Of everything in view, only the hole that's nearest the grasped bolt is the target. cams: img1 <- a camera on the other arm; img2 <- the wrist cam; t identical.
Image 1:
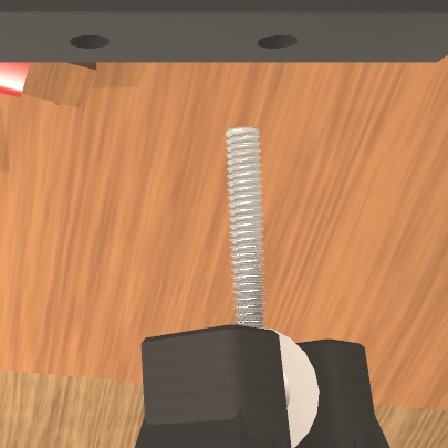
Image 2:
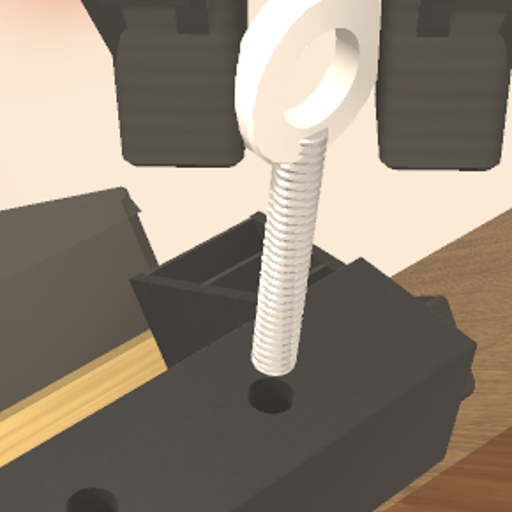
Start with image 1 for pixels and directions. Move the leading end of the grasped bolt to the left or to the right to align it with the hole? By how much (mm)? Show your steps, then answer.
Tip at (242, 130), hole at (277, 42)
Gap along the axis ≈ 9.6 mm
Pushed straight in, it lands at (239, 50)
Its miss has a component of 38.1 px to the left
Scale that way ≈ 8.81 px/mm
Offset = 38.1 / 8.81 = 4.3 mm
Answer: Right, 4.3 mm
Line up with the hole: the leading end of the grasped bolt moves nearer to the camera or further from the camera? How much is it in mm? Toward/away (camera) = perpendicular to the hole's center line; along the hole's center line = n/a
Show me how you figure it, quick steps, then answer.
Image 1: tip at (242, 130), hole at (277, 42)
Image 2: tip at (273, 361), hole at (271, 395)
Let g be the gap along the axis, d the offset away from image 1's camera, and s the offset to the right in image 1
s ≈ -4.3 mm
In image 1 it looks 9.8 mm out along the axis: 0.95 g + 0.32 d + 0.01 s = 9.8
In image 2 it looks -0.2 mm across the axis (right is positive): 0.87 d + 0.49 s = -0.2
Solving: g = 9.6 mm, d = 2.2 mm
Answer: Nearer, 2.2 mm
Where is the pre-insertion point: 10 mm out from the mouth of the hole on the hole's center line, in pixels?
(281, 127)
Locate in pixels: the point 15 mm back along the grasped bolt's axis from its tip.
(247, 260)
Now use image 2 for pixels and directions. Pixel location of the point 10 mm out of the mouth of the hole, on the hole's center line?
(280, 319)
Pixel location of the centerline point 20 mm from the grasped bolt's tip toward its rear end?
(296, 175)
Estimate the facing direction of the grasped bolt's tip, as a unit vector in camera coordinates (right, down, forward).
[-0.12, 0.64, 0.76]
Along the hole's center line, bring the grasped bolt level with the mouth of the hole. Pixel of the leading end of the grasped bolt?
(264, 433)
